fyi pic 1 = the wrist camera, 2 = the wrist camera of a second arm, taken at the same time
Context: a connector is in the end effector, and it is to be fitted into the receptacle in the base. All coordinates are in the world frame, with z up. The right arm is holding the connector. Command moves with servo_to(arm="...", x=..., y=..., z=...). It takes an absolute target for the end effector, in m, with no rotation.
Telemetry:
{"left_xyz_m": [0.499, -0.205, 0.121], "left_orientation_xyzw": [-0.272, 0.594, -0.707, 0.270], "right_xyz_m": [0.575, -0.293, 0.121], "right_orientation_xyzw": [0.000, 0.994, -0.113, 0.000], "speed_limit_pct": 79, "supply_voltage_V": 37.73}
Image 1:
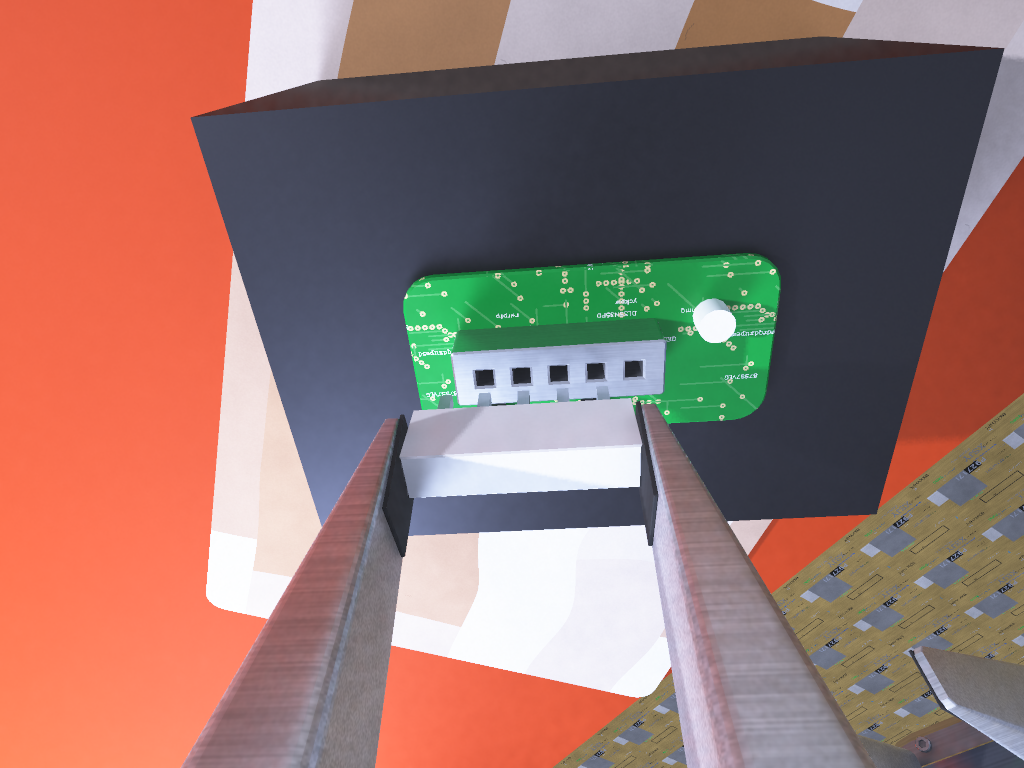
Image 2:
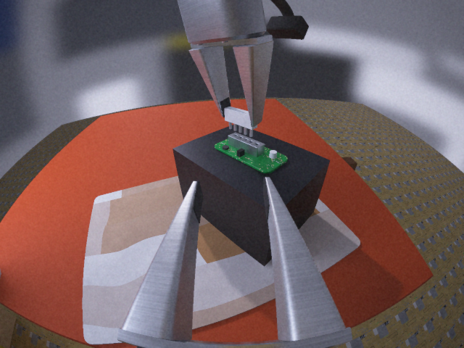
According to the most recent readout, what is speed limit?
79%
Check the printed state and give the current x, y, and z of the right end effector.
[0.575, -0.293, 0.121]
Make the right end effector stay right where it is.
servo_to(arm="right", x=0.575, y=-0.293, z=0.121)
